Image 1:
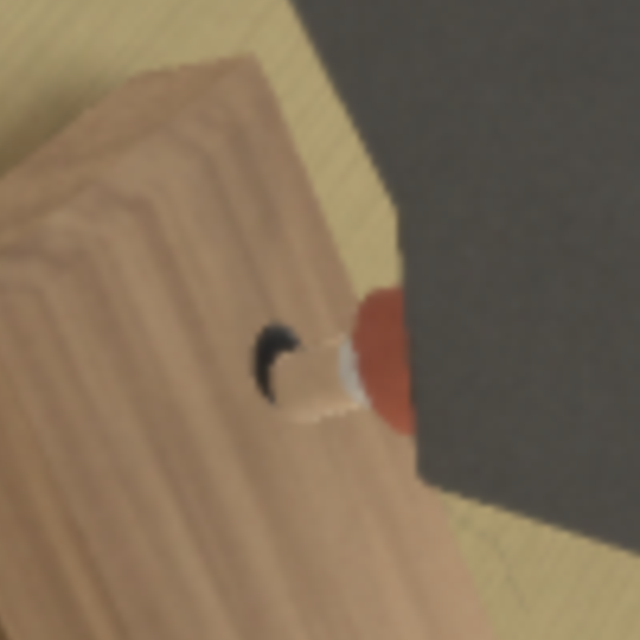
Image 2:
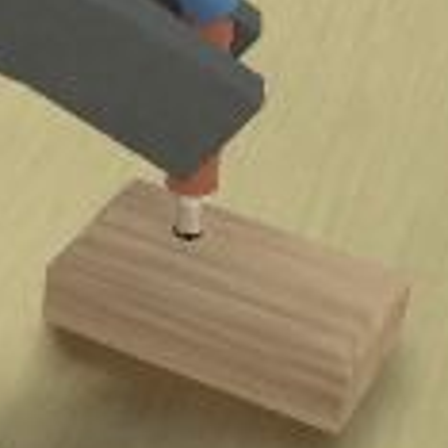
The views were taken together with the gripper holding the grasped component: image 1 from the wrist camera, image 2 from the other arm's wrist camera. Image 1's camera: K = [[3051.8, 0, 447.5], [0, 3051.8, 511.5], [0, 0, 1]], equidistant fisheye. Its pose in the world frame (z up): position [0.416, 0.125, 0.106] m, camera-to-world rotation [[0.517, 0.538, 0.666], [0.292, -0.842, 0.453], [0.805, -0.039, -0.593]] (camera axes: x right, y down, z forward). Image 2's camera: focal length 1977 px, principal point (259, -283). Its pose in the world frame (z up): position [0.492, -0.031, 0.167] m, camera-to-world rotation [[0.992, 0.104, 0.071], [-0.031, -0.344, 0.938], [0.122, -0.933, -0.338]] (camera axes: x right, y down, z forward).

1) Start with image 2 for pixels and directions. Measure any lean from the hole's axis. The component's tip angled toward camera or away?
toward
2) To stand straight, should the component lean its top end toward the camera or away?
toward
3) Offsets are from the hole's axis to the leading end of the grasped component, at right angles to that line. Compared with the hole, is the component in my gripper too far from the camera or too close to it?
It's too close to the camera.
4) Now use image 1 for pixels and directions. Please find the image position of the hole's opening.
(279, 364)
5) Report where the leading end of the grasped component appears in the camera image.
(292, 387)
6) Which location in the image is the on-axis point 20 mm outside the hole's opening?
(615, 335)
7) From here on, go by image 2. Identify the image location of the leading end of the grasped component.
(188, 228)
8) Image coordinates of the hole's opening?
(187, 231)
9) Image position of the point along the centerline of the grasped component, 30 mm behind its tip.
(205, 18)
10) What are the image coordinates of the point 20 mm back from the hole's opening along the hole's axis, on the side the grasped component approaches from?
(203, 103)
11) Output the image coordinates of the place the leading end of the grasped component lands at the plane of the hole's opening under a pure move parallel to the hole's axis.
(187, 237)
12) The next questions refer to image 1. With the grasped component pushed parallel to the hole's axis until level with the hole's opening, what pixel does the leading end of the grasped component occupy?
(270, 389)
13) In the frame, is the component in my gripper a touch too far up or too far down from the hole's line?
down
